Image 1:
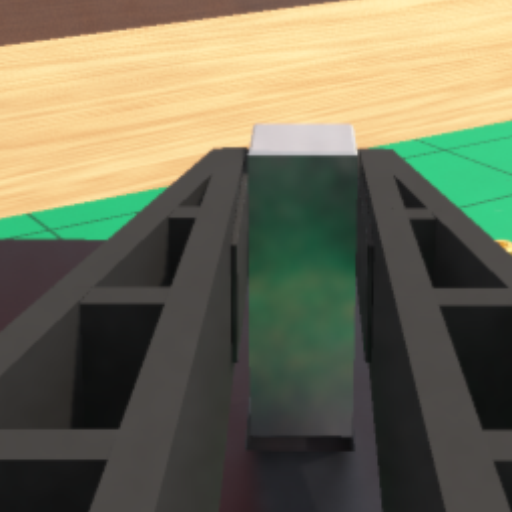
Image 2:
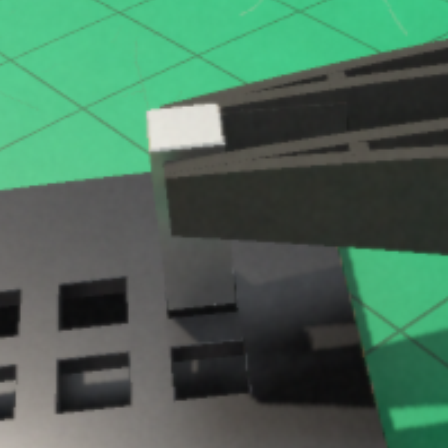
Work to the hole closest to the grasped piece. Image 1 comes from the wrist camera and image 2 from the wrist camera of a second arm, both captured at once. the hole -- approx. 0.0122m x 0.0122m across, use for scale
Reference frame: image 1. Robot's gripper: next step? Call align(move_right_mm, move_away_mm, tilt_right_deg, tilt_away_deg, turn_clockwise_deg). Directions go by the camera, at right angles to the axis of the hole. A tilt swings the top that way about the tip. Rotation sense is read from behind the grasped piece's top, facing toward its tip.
align(-0.1, -0.1, 0, 0, 0)
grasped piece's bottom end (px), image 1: [301, 412]
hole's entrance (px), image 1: [300, 422]
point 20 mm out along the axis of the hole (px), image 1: [301, 264]
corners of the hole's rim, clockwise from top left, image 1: [250, 397], [349, 397], [353, 450], [246, 450]
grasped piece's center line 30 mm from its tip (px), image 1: [302, 170]
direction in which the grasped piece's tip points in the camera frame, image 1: [-0.01, 0.97, 0.25]
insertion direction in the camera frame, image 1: [-0.01, 0.97, 0.25]
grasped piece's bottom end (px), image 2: [199, 285]
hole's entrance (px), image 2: [200, 290]
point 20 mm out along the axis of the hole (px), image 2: [192, 201]
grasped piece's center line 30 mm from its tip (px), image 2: [186, 145]
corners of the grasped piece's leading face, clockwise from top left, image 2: [165, 267], [229, 260], [235, 304], [168, 311]
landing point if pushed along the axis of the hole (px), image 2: [200, 290]
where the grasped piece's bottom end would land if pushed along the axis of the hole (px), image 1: [301, 422]
